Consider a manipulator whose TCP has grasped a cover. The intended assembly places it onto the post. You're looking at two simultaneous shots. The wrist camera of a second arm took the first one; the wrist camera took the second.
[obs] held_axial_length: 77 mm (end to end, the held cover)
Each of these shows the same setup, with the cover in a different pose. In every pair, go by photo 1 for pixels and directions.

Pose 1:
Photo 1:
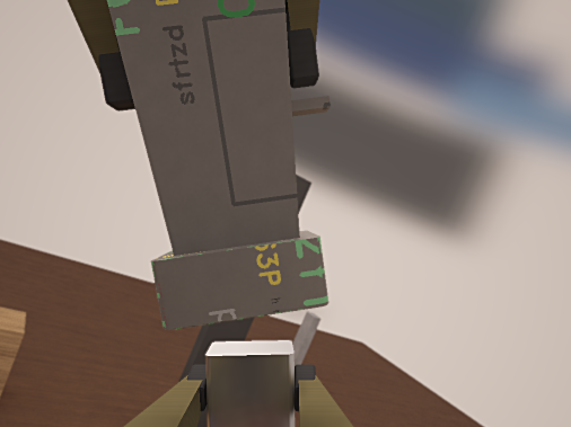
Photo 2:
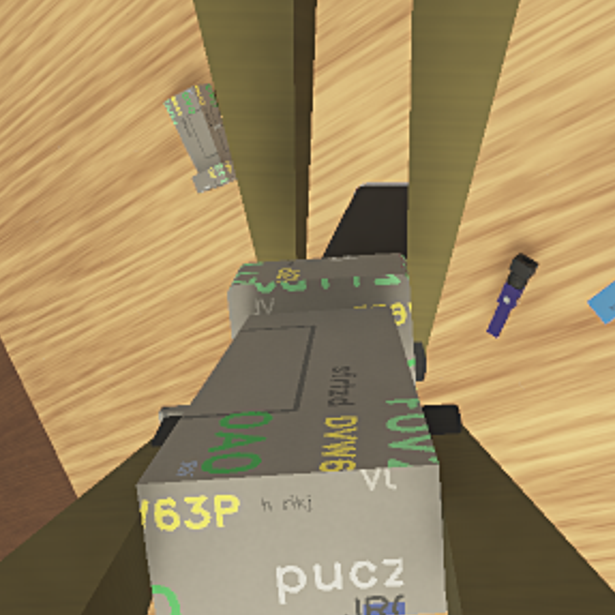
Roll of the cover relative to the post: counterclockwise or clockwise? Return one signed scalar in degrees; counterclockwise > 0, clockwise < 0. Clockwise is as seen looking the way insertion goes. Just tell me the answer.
1.3
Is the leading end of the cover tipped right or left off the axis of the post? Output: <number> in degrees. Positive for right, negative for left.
7.8
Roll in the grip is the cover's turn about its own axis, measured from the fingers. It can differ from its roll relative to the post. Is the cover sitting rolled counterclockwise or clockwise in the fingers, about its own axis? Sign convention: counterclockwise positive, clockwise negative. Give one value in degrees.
1.4
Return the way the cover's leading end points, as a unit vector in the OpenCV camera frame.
[0.14, 0.98, 0.15]

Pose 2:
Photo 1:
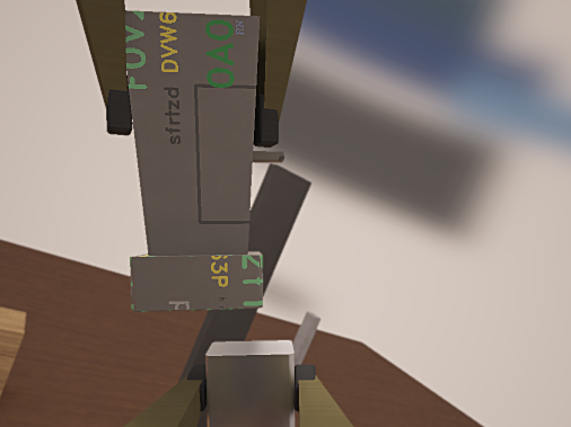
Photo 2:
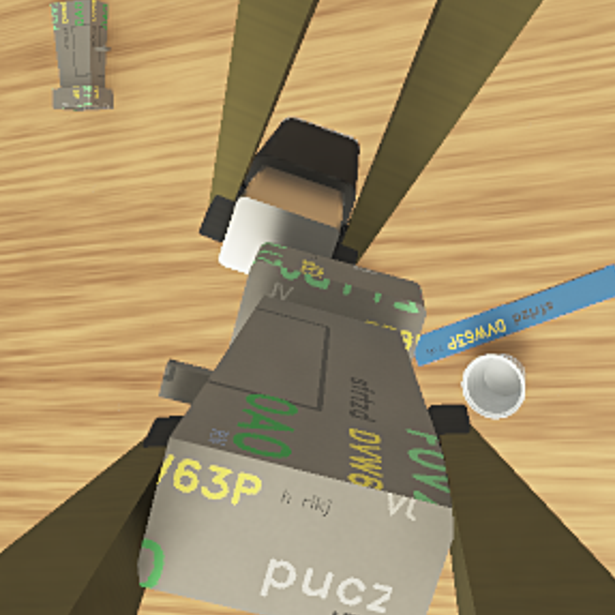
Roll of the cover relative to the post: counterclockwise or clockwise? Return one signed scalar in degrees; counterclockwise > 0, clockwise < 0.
3.5
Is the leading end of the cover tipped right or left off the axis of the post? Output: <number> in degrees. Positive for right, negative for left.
0.2
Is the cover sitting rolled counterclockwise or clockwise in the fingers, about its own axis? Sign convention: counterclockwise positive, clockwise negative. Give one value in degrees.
-18.5
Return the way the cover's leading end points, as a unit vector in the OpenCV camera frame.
[0.01, 1.00, 0.08]

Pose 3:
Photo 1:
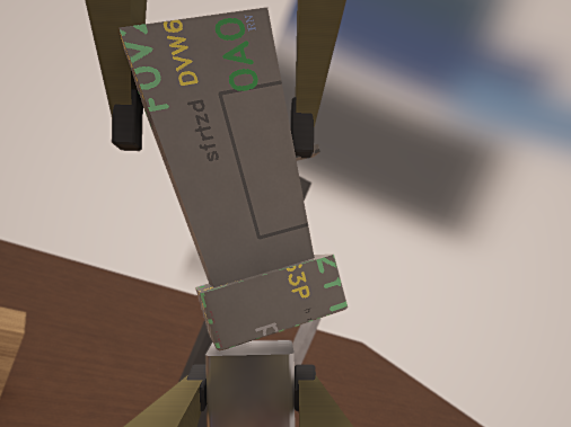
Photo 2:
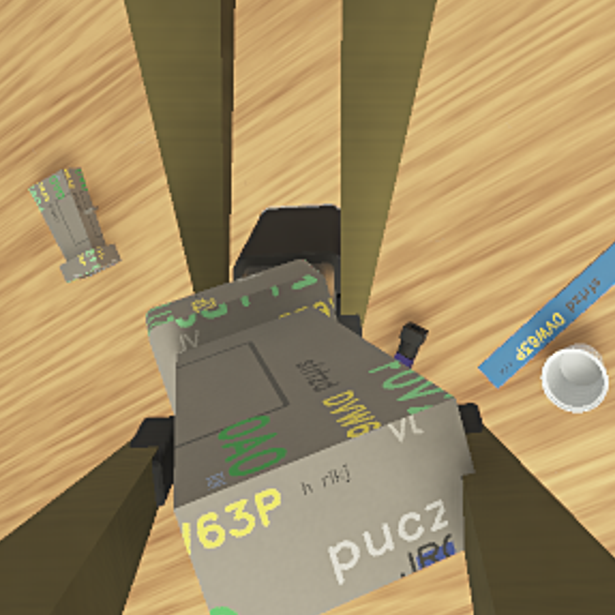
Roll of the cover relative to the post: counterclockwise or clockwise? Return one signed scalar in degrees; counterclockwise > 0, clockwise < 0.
12.5
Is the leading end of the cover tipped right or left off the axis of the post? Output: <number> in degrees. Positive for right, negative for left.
14.7
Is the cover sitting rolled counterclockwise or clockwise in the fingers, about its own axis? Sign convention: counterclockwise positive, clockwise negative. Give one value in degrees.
12.7
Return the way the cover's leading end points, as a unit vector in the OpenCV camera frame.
[0.26, 0.96, 0.09]

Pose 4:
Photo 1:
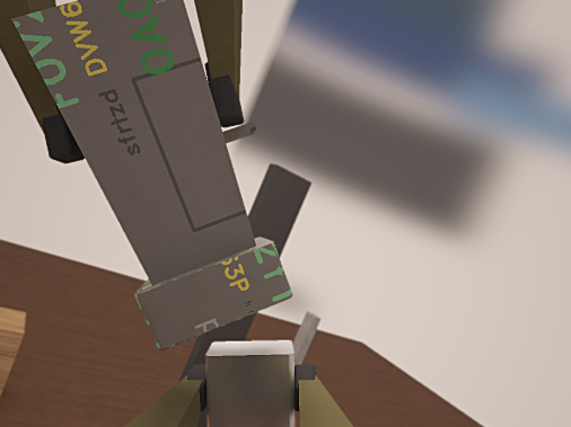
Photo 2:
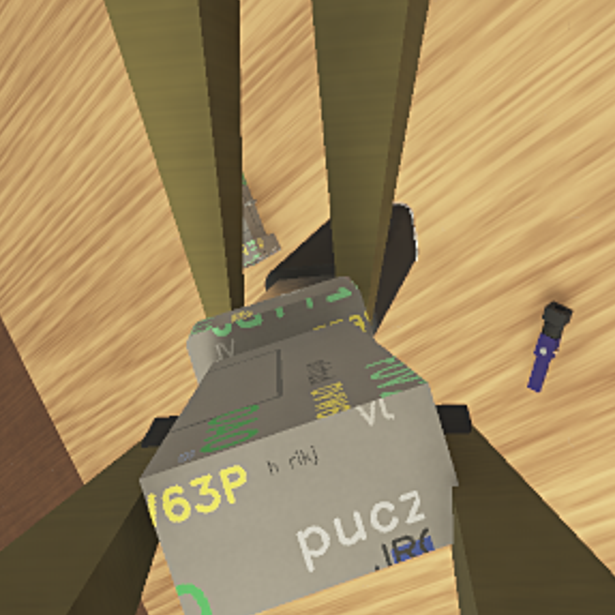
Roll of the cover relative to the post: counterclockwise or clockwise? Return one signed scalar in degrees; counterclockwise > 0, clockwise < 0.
8.3
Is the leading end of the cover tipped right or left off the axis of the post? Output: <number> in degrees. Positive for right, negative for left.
19.9
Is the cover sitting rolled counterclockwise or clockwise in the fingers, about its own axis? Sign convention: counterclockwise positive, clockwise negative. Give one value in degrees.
14.1
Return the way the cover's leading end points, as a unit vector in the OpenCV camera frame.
[0.34, 0.92, 0.19]

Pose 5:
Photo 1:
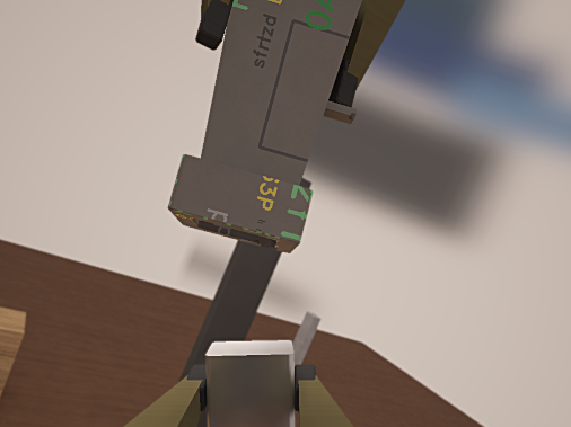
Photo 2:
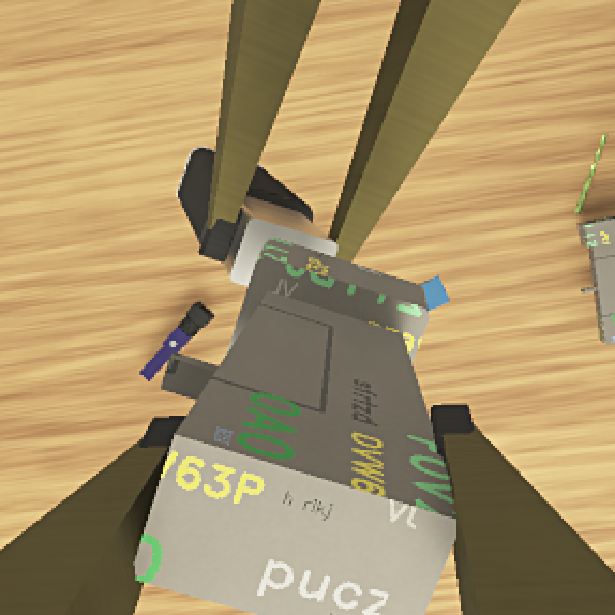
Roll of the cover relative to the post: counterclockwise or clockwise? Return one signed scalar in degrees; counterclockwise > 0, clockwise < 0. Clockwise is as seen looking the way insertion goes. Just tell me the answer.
2.0
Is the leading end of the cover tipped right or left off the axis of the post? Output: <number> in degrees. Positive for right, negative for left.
-15.8
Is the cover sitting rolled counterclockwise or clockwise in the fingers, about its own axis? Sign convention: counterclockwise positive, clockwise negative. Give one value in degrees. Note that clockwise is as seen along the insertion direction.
-21.4
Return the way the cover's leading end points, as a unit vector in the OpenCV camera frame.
[-0.25, 0.97, -0.08]
